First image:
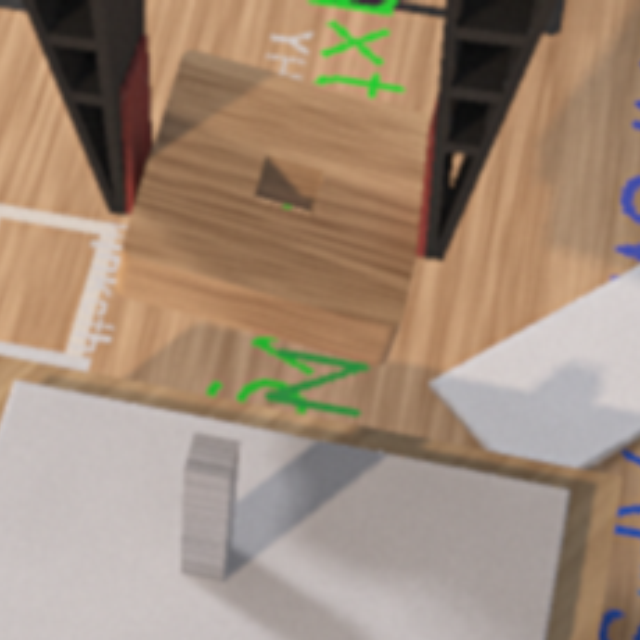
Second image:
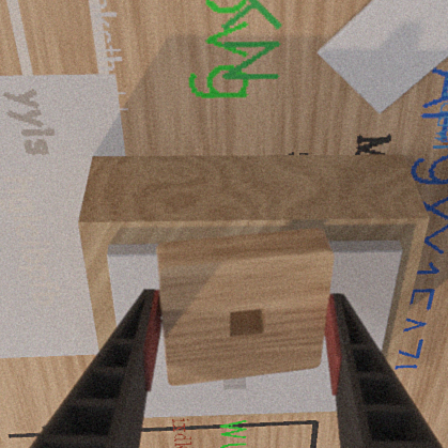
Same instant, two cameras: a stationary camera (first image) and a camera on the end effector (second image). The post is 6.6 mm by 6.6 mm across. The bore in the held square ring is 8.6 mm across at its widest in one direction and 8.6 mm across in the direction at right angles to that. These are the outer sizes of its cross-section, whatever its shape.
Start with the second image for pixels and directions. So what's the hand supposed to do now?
Swing the held square ring's tail end 7° to the left, pivoting on its leading end. Shift the held square ring 3 mm to the left and 38 mm away from the viewer. Then push it straight on.
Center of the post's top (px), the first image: (212, 455)
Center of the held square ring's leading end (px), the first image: (277, 226)
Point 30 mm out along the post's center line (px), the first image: (219, 320)
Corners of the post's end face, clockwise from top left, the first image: (194, 431), (240, 440), (230, 479), (183, 469)
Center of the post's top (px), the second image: (234, 381)
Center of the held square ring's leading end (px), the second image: (240, 296)
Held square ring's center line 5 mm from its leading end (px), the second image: (244, 310)
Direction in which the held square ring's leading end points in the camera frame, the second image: [-0.19, -0.63, 0.76]
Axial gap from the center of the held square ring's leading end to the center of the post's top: 5 mm
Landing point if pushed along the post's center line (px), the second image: (240, 284)
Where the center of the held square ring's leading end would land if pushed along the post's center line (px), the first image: (275, 247)
